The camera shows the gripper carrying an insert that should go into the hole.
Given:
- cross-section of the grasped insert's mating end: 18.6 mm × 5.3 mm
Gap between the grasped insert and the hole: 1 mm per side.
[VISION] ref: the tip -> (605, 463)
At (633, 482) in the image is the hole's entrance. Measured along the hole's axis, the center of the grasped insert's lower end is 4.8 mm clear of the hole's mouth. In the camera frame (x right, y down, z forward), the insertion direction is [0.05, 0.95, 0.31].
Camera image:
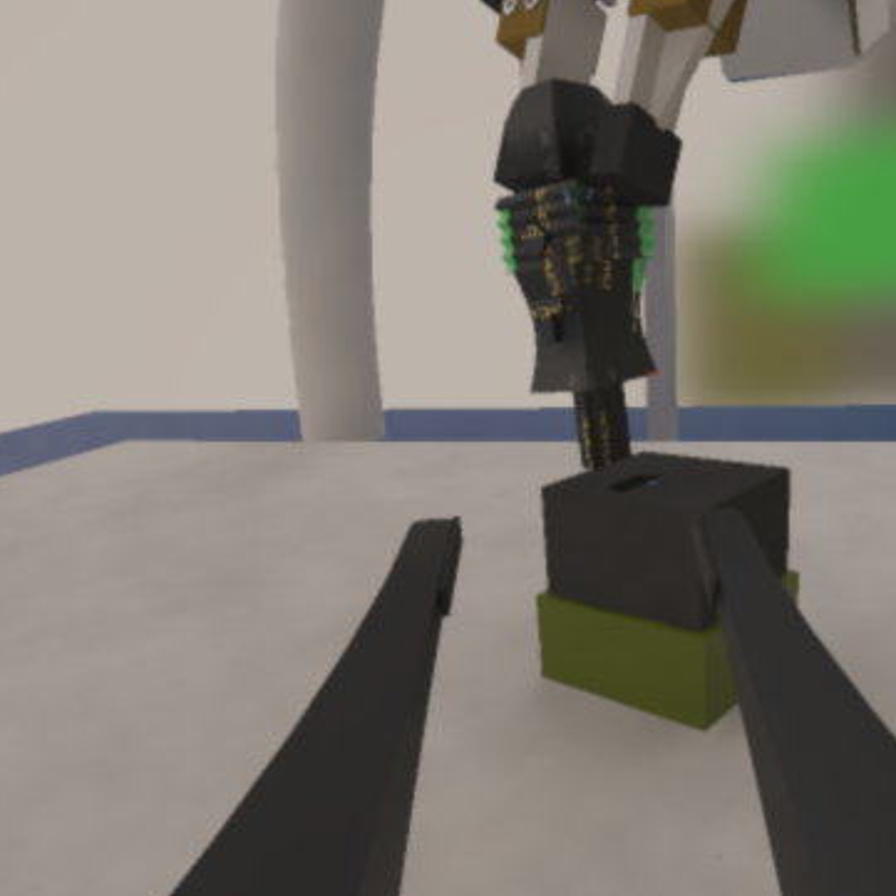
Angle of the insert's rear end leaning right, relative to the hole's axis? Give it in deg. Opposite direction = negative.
-4

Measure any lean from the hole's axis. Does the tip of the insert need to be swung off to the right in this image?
No.

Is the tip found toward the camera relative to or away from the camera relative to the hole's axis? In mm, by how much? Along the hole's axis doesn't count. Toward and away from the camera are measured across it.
Can't tell exactly from this view: probably between 2.0 mm toward and 10.0 mm away. A closer look or another angle would help.

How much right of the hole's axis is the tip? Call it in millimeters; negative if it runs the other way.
-7.7

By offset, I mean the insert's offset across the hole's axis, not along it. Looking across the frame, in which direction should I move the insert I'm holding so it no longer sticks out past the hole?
To the right.

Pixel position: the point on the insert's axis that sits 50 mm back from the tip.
(583, 278)

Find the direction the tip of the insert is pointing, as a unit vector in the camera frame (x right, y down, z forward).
[0.12, 0.96, 0.26]

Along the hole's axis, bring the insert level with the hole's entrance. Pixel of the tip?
(605, 479)

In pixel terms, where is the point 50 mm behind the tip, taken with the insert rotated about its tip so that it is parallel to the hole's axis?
(597, 276)

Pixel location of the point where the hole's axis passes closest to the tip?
(632, 465)

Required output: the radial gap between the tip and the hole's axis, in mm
8.8 mm
